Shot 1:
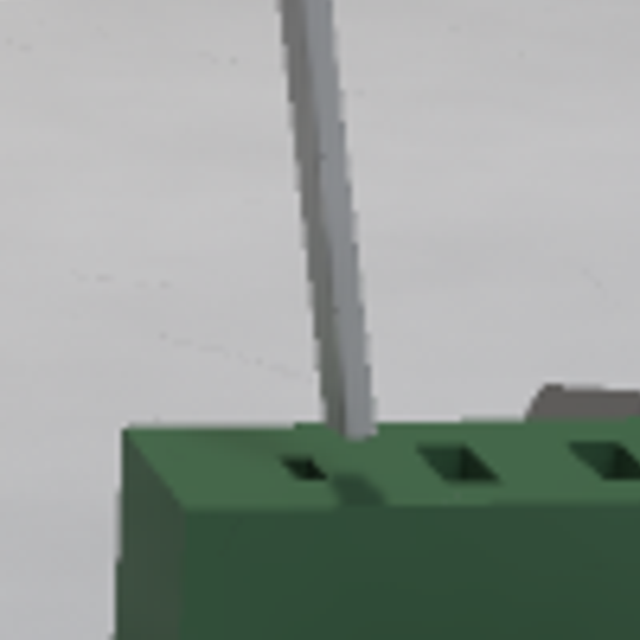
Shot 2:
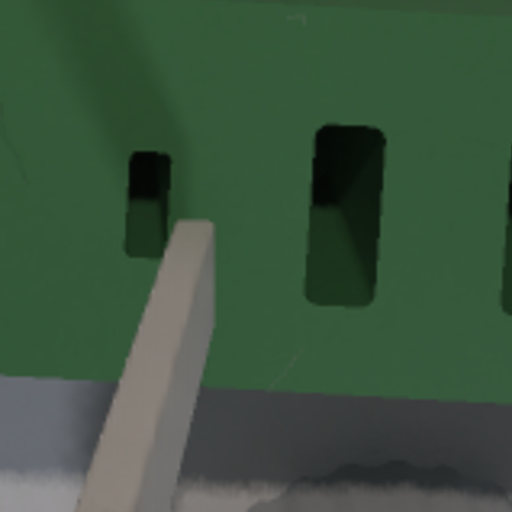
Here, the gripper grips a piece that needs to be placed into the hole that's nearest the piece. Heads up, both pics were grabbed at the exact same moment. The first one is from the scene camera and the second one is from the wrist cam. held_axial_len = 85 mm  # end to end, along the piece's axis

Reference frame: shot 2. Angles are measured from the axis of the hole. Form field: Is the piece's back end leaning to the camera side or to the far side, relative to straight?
The back end leans 5.1° to the camera side.

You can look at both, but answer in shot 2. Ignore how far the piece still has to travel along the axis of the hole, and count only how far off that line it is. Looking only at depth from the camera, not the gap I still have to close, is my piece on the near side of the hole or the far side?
It's on the far side.

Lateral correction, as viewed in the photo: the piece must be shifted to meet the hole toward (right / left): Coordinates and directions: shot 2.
Left

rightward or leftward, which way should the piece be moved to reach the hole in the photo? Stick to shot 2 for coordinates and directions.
leftward

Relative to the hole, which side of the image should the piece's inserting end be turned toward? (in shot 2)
Left

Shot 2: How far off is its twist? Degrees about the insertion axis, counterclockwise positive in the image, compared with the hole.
+3.3
